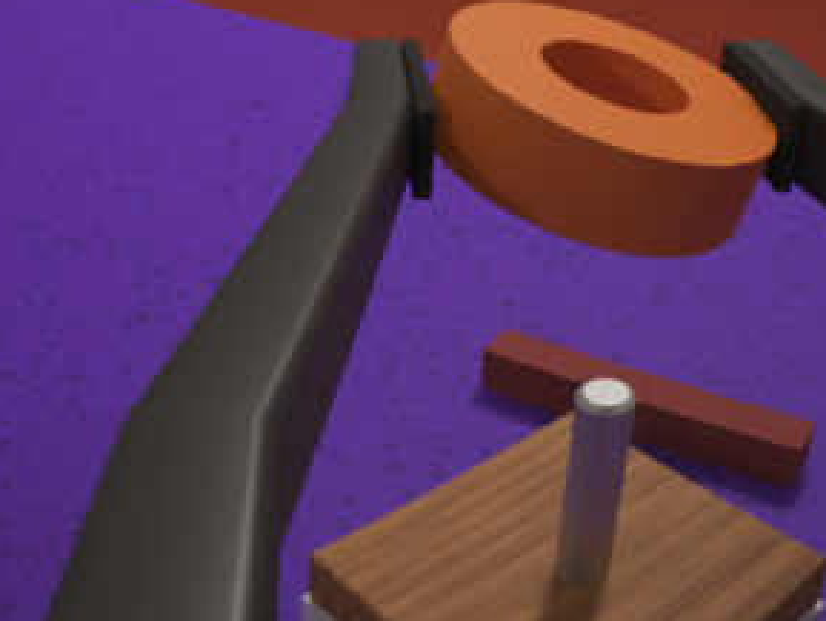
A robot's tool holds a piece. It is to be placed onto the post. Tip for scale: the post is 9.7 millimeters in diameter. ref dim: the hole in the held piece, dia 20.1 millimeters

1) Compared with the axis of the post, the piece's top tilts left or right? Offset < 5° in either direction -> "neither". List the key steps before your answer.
Bottom at [582, 162]
10 mm back along its center line: [608, 94]
If it were straight, that would be at [586, 90]
The difference has a component of 22.0 px right
At about 7.84 px/mm, that's 22.0 / 7.84 = 2.8 mm
Its top leans asin(2.8 / 10) = 16° that way, so its bottom points left
Answer: Right
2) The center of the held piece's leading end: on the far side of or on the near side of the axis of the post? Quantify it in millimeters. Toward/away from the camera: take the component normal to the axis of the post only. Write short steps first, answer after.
Bottom at [582, 162], post at [606, 392]
Gap along the axis ≈ 48.1 mm
Pushed straight on, it lands at [556, 453]
Its miss has a component of 65.3 px to the near side
Scale that way ≈ 3.88 px/mm
Offset = 65.3 / 3.88 = 16.8 mm
Answer: Near side, 16.8 mm
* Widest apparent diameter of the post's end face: 46 px
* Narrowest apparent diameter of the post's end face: 27 px
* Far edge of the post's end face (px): [607, 378]
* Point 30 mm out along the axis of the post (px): [624, 228]
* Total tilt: 16°
